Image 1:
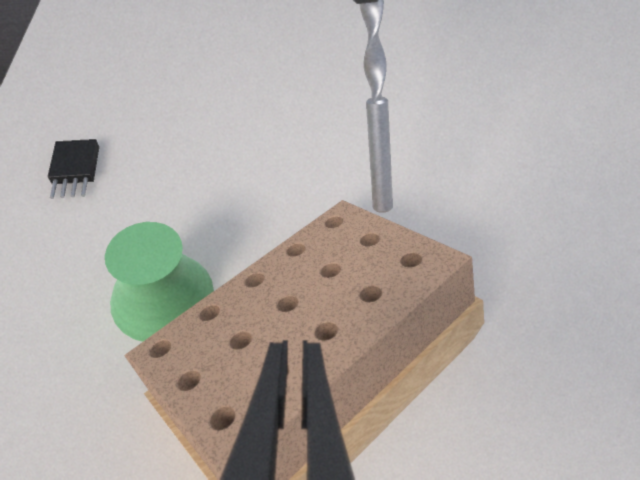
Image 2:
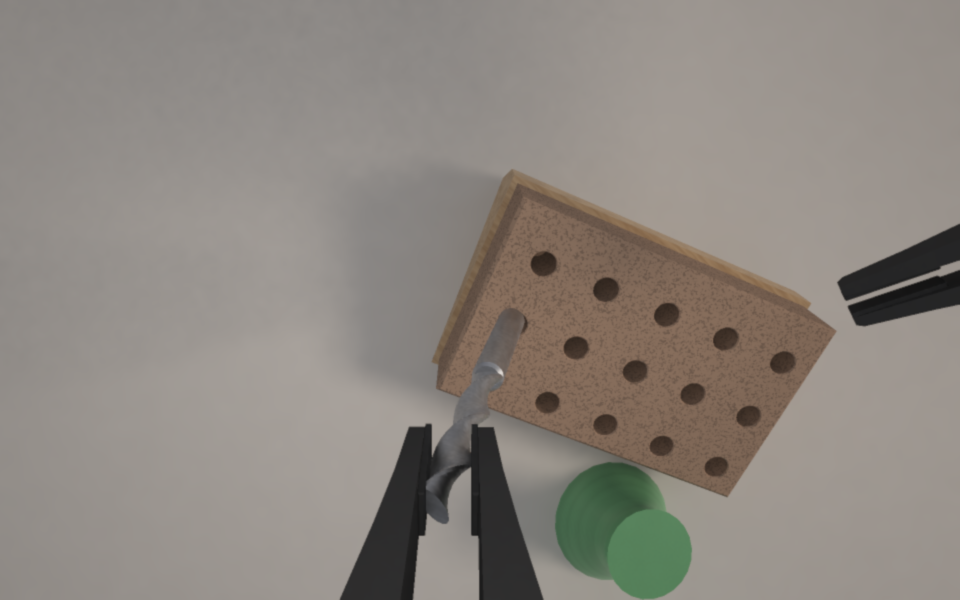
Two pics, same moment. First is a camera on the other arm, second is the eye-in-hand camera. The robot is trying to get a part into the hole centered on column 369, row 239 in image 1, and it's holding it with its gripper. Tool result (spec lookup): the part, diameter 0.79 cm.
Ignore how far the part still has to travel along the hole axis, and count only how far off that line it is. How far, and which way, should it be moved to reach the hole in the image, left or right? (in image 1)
7.6 mm left
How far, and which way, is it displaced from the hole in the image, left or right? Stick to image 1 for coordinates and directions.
7.6 mm right
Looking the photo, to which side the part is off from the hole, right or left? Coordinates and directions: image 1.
Right
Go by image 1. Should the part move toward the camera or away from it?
away
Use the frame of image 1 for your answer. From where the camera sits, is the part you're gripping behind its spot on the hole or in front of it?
In front
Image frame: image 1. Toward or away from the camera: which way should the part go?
Away from the camera
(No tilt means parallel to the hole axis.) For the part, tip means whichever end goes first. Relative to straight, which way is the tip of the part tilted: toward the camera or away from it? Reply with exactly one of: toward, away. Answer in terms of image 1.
toward
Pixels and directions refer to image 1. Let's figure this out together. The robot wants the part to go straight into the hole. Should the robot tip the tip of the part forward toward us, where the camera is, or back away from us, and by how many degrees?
Back away from us, 9.4 degrees.
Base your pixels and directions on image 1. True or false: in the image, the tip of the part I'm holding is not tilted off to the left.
False
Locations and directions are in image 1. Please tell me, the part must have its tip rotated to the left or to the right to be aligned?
To the right.
